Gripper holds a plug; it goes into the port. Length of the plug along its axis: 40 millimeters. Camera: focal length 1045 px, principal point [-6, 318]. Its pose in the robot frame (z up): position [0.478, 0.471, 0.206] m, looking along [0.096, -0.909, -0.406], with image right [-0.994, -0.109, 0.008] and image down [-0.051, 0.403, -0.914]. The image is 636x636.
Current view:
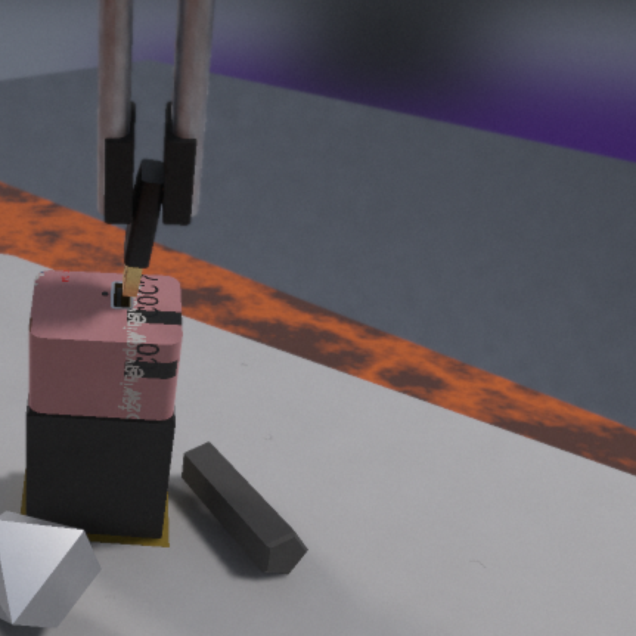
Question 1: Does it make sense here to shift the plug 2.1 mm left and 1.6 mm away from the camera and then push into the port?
Not yet. Tilt the plug's tail end 6 degrees left and 4 degrees towards the camera, pivoting on its tip. Then make that move, and slide it straight in.
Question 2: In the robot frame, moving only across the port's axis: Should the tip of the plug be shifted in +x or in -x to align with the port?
+x
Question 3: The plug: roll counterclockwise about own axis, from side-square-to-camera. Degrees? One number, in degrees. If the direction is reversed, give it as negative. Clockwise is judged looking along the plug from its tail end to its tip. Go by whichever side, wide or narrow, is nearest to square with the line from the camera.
6
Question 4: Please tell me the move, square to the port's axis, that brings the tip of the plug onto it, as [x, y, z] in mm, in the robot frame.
[2.1, -1.6, 0.4]
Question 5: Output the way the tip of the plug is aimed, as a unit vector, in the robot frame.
[0.10, -0.18, -0.98]
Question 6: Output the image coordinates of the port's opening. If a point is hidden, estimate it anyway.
[122, 295]
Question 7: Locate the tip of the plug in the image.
[129, 286]
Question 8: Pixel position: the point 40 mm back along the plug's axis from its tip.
[152, 171]
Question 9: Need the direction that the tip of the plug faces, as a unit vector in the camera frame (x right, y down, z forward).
[-0.09, 0.81, 0.57]
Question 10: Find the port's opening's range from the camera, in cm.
33.2 cm
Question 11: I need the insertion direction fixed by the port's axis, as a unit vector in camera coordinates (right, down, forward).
[0.02, 0.78, 0.62]
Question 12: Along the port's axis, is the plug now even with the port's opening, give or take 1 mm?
no
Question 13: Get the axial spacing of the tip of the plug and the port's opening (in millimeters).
4.7 mm
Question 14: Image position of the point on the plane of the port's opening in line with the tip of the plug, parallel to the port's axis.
[128, 298]
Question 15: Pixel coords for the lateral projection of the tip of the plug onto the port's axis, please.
[123, 283]
